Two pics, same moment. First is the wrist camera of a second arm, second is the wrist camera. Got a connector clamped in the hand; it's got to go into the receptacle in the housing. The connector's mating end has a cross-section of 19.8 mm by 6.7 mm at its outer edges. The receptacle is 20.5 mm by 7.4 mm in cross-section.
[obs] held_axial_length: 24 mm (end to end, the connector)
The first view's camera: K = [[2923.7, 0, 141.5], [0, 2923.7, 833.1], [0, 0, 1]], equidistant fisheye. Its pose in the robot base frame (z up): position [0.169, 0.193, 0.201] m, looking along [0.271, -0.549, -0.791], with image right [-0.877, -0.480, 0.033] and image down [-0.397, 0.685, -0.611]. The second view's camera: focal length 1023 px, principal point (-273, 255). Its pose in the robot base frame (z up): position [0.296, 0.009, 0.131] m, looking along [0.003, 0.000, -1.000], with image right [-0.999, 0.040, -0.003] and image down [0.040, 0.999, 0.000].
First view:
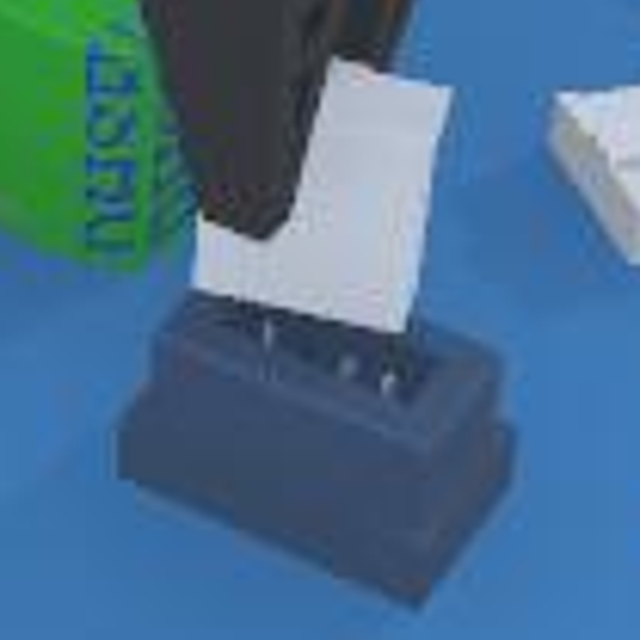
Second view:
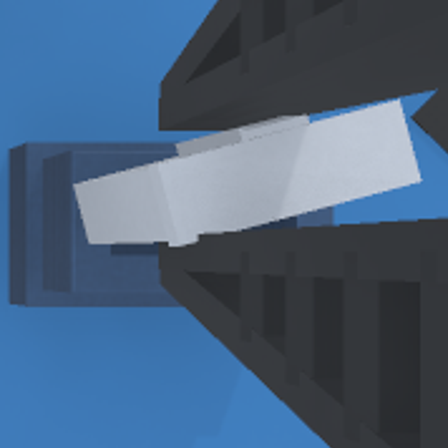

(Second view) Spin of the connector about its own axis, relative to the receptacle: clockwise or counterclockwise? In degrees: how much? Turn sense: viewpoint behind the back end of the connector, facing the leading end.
Counterclockwise, 15°

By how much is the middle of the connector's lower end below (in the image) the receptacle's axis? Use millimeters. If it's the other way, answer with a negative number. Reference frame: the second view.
-3.8

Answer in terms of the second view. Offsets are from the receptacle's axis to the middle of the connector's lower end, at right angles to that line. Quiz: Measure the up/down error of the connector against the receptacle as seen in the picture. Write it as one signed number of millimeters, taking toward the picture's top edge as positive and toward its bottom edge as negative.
+3.8 mm

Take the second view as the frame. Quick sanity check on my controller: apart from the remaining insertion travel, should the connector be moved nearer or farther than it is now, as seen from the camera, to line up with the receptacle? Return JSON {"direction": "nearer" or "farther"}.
{"direction": "farther"}

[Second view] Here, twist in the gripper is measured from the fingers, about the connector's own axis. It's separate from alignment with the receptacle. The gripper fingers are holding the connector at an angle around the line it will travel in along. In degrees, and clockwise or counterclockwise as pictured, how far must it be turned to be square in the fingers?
15 degrees, clockwise

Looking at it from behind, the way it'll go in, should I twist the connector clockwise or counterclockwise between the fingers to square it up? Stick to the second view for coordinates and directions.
clockwise
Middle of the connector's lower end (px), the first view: (305, 290)
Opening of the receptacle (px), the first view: (329, 340)
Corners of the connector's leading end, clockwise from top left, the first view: (212, 246), (416, 290), (401, 336), (193, 290)
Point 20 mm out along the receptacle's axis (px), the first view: (347, 173)
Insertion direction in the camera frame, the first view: [-0.03, 0.61, 0.79]
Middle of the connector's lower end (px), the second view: (168, 190)
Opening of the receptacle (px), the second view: (203, 221)
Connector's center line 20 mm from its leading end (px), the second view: (264, 176)
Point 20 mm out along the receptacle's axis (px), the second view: (305, 214)
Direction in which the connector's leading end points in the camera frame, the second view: [0.00, 0.00, 1.00]
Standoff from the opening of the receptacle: 1.5 mm
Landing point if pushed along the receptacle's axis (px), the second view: (162, 191)
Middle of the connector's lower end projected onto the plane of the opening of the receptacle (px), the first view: (304, 302)
